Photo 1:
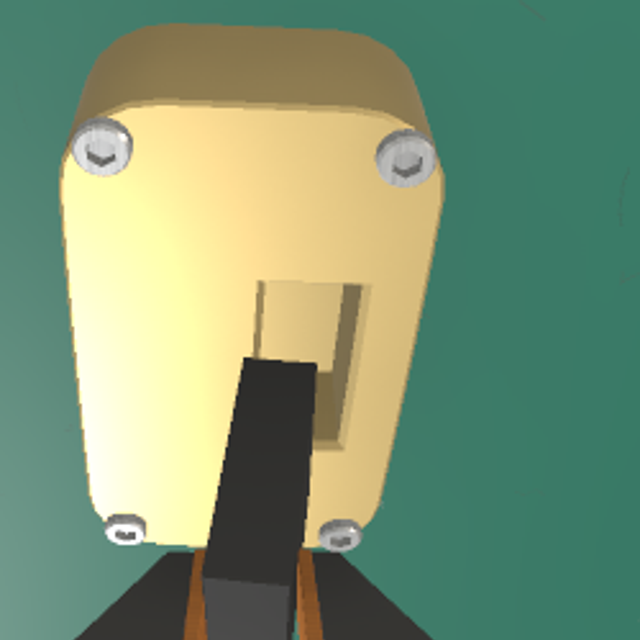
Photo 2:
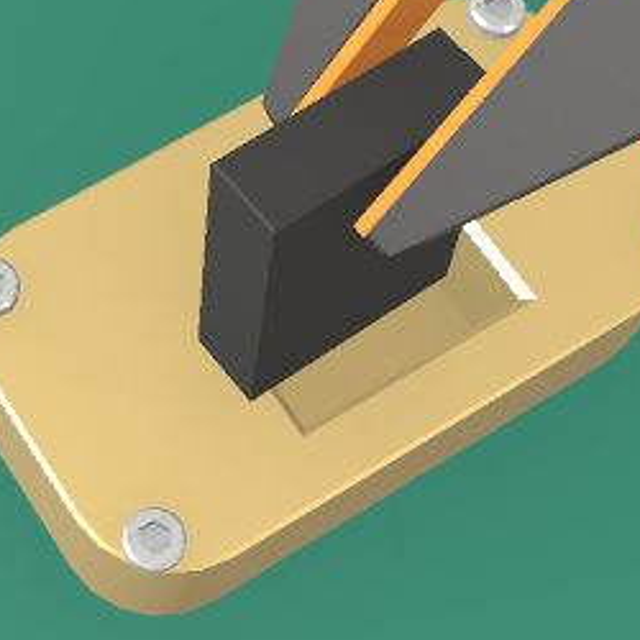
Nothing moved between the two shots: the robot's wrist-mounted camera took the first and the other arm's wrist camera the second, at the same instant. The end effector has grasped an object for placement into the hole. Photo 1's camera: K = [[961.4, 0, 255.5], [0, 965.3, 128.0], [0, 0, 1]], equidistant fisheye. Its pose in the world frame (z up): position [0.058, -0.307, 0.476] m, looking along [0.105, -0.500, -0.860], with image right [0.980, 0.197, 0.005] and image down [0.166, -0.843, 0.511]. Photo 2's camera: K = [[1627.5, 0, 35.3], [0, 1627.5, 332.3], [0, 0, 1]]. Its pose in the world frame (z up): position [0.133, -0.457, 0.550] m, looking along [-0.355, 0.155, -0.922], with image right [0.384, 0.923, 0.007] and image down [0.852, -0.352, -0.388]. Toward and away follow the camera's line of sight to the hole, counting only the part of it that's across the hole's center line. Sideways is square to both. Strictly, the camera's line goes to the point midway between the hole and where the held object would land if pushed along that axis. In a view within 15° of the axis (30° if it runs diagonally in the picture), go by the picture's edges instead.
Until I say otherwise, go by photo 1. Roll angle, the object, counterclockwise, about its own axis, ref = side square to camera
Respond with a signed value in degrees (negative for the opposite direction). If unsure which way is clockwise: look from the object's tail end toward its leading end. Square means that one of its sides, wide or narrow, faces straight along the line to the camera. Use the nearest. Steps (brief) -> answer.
Across its leading end, its midline runs from x=244, y=427 to x=313, y=432
Square to the camera, that would run from x=244, y=425 to x=312, y=434
So it's rolled about 4° counterclockwise
=> 4

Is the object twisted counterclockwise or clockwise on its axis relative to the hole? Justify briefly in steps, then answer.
Across its leading end, its midline runs from x=244, y=427 to x=313, y=432
Matched to the hole, that would run from x=244, y=425 to x=313, y=434
So it's rolled about 3° counterclockwise
=> counterclockwise

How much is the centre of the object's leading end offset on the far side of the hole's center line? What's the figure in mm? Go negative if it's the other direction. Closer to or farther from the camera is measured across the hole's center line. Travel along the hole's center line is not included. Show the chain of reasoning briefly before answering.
Photo 1: leading end at x=278, y=430, hole at x=304, y=373
Photo 2: leading end at x=322, y=308, hole at x=384, y=315
Let g be the gap along the axis, d the offset away from photo 1's camera, and s the offset to the right in photo 1
s ≈ -3.8 mm
In photo 1 it looks 7.3 mm out along the axis: 0.71 g + 0.7 d + 0.01 s = 7.3
In photo 2 it looks -2.2 mm out along the axis: 0.44 g - 0.82 d - 0.36 s = -2.2
Solving: g = 4.0 mm, d = 6.5 mm
=> 6.5
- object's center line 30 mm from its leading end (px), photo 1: x=250, y=623
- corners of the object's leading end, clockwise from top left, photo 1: x=243, y=355, x=317, y=361, x=309, y=494, x=245, y=488
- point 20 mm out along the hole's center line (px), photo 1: x=312, y=494
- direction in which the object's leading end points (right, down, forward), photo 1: [0.12, -0.50, 0.86]
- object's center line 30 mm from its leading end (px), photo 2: x=355, y=143
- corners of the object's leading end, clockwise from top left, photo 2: x=197, y=341, x=390, y=219, x=445, y=277, x=250, y=403
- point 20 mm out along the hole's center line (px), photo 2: x=425, y=235
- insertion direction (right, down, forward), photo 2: [-0.01, 0.39, 0.92]
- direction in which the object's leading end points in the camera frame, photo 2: [0.05, 0.49, 0.87]
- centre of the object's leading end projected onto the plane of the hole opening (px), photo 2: x=316, y=323
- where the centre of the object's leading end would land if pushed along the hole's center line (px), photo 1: x=278, y=408
